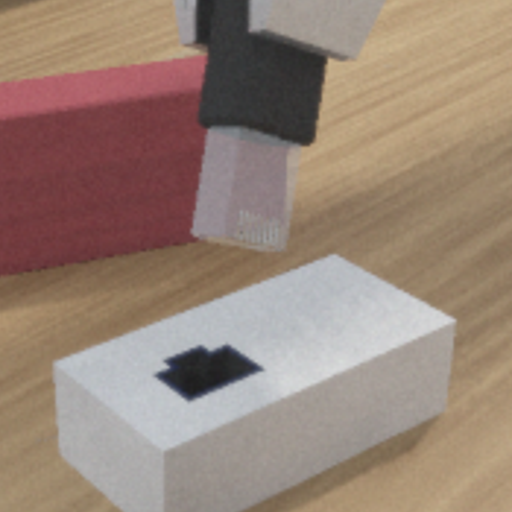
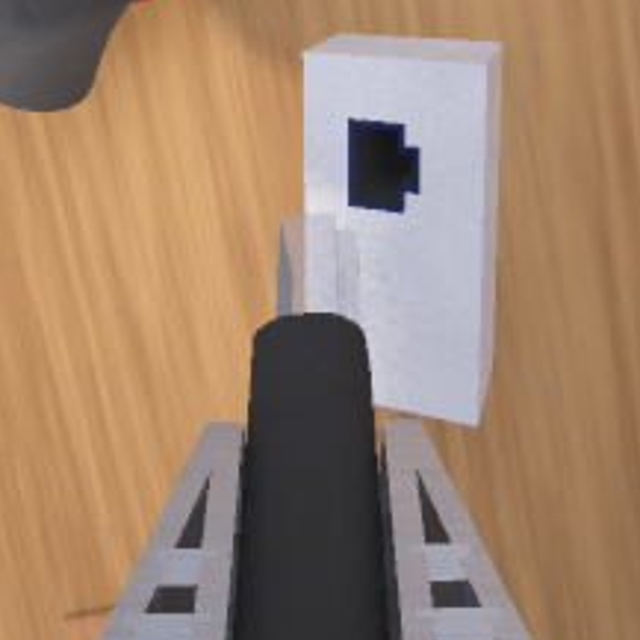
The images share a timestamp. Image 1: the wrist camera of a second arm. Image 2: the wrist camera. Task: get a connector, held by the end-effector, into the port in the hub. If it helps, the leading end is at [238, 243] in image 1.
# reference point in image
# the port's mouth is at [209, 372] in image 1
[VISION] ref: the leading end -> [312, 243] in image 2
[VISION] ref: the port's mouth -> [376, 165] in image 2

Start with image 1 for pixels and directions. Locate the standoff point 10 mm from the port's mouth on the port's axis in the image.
[209, 312]
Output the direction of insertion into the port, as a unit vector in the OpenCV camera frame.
[0.01, 0.85, 0.52]
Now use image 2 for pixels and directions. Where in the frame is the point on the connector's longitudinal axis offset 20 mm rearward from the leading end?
[313, 399]
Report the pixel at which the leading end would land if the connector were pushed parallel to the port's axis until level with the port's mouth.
[361, 185]
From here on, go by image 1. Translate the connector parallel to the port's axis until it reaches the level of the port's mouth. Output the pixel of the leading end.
[236, 371]
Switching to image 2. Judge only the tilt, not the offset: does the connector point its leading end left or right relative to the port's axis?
Left
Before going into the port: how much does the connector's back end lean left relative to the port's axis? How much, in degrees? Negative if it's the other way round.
-19
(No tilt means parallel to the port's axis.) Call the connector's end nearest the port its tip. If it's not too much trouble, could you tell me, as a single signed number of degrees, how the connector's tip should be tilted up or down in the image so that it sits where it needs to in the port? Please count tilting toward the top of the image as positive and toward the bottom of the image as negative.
-26°
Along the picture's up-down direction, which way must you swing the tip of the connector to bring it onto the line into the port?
Downward
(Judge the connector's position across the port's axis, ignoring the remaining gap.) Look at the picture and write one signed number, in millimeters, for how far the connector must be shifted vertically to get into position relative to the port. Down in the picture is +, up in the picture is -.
-3.3 mm
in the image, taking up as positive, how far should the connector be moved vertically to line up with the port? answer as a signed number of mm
+3.3 mm
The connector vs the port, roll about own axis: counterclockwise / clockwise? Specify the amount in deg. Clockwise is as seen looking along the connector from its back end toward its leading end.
2 deg counterclockwise
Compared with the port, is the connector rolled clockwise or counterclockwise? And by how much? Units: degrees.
2 deg counterclockwise
